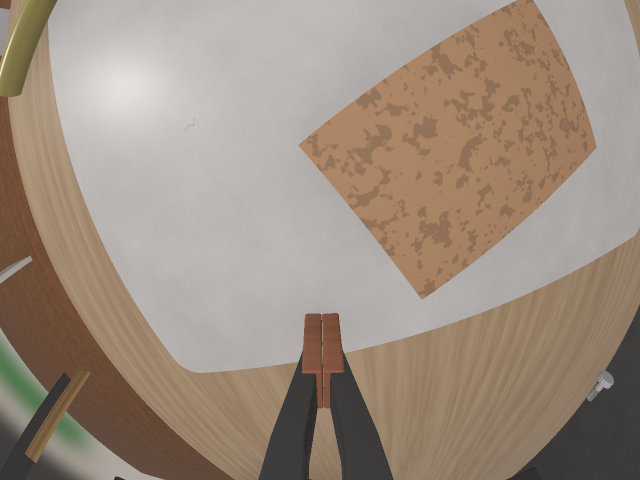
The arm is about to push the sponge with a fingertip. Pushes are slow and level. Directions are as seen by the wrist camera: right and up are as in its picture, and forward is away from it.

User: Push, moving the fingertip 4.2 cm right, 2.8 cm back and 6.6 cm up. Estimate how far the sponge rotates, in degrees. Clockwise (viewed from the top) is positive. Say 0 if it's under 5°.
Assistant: 0

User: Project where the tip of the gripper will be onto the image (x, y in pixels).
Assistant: (434, 179)

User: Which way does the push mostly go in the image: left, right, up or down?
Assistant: up

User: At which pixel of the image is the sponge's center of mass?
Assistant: (473, 134)
